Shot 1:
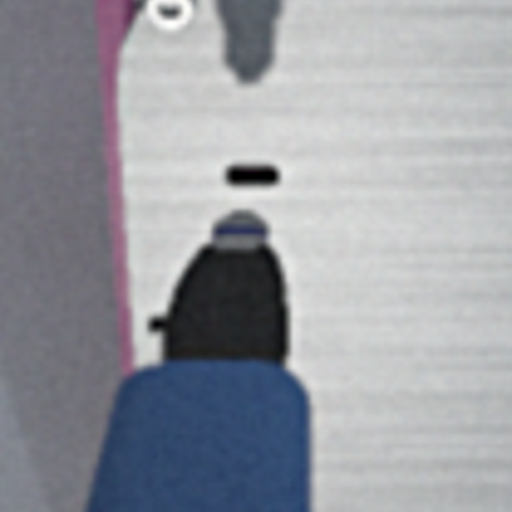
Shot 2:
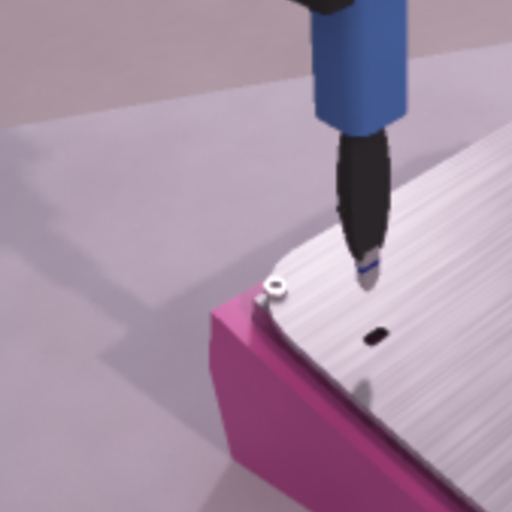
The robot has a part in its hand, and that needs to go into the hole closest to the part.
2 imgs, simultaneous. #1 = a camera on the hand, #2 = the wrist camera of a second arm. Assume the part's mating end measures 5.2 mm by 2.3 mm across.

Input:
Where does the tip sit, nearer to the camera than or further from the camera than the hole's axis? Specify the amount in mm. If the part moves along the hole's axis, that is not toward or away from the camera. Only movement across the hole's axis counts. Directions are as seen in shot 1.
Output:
3.2 mm nearer

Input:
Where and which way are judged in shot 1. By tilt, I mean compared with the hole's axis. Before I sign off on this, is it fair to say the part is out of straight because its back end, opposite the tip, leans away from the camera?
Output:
No

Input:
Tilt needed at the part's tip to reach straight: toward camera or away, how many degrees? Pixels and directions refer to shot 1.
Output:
Toward, 13°

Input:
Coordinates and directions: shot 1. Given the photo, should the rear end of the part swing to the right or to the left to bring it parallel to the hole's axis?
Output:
right
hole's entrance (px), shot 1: x=252, y=175
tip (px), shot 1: x=242, y=215
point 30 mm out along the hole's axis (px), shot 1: x=241, y=396
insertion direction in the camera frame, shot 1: [-0.01, -0.41, 0.91]
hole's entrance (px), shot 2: x=376, y=336
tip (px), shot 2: x=369, y=288
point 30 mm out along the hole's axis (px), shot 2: x=399, y=221
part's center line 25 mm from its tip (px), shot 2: x=363, y=171
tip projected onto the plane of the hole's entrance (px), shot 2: x=361, y=327
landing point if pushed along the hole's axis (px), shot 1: x=246, y=148

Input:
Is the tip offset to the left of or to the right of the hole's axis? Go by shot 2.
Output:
left

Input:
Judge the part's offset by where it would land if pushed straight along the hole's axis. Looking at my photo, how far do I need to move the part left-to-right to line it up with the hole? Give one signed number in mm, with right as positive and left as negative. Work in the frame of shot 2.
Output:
+2.9 mm

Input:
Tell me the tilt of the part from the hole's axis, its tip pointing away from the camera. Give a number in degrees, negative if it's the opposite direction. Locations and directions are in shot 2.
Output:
-7

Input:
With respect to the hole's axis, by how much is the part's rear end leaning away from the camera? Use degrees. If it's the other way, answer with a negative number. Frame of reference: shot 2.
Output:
+7
